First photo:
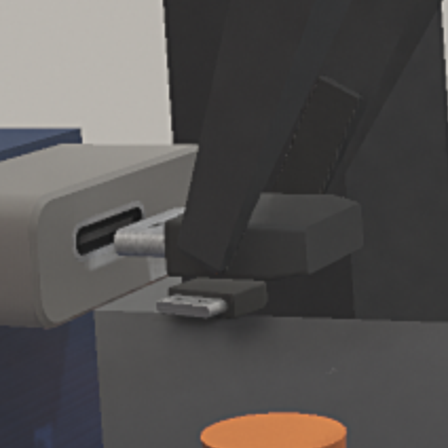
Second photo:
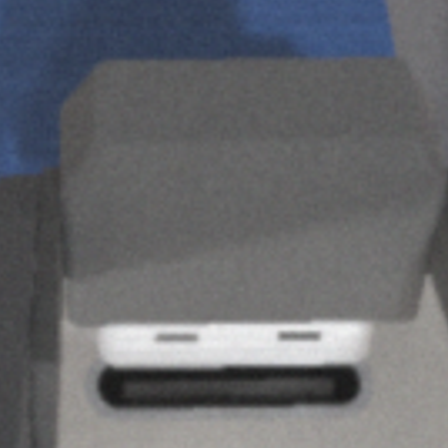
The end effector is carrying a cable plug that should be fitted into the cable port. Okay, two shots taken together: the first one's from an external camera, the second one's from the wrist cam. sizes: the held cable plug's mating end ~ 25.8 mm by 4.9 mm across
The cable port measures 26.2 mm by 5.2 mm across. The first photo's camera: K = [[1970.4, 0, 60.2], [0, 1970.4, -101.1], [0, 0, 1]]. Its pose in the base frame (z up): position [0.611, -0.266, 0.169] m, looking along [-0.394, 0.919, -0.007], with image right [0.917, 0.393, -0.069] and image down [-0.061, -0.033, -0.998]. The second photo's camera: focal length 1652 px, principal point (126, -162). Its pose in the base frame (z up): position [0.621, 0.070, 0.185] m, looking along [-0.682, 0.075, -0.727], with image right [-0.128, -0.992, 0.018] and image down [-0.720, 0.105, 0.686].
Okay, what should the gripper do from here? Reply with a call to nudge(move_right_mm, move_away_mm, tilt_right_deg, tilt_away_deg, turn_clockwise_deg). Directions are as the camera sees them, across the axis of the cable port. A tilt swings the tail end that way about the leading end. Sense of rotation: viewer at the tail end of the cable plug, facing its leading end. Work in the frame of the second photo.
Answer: nudge(-0.1, 0.1, 0, 0, 0)
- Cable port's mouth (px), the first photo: (110, 230)
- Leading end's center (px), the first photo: (146, 231)
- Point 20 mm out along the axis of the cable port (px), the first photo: (204, 233)
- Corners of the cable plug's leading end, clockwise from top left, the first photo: (112, 231), (177, 206), (178, 231), (114, 258)
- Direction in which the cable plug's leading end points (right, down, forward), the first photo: [-0.86, 0.06, 0.51]
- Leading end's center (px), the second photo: (234, 343)
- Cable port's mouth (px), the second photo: (229, 383)
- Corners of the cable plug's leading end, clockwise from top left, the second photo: (100, 322), (364, 318), (370, 364), (100, 368)
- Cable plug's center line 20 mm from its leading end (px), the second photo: (244, 225)
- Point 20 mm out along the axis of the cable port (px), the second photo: (238, 273)
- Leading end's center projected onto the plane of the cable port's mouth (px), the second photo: (230, 384)
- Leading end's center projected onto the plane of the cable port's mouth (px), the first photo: (109, 230)
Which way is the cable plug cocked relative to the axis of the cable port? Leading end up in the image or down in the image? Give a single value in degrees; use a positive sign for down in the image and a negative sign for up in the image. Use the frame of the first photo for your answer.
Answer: 0
